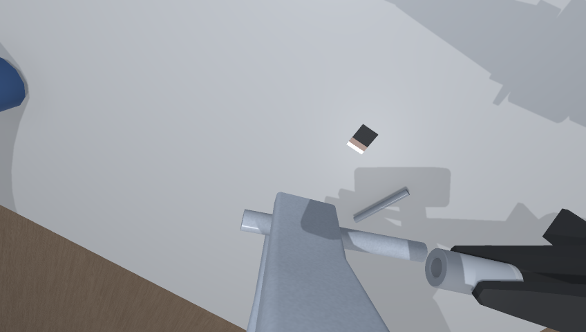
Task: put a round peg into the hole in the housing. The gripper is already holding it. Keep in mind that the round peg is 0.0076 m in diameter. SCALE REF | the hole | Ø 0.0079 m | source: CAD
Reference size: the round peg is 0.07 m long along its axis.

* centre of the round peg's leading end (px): (421, 252)
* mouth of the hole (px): (435, 267)
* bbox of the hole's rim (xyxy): [429, 257, 441, 277]
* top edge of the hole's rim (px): (436, 257)
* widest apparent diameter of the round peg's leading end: 20 px
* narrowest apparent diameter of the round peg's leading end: 11 px
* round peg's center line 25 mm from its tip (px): (361, 241)
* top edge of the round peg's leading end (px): (422, 242)
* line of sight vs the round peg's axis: 57°
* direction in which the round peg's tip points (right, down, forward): [0.97, 0.21, 0.16]
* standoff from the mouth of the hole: 12 mm
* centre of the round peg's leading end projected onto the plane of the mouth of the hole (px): (450, 258)
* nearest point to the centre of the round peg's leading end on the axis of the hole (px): (408, 261)
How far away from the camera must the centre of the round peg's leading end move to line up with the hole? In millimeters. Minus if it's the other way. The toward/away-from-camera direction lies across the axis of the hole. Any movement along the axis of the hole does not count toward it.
9
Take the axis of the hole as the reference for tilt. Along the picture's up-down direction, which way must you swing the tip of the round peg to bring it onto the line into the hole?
Downward
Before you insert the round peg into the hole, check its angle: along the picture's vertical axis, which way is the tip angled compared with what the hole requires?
Up
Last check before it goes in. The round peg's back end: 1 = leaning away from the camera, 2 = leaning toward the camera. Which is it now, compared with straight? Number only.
2
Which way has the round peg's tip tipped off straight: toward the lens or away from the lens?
Away from the lens, by 2°.
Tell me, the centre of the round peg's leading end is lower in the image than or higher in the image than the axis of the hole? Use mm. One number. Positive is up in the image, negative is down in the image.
5
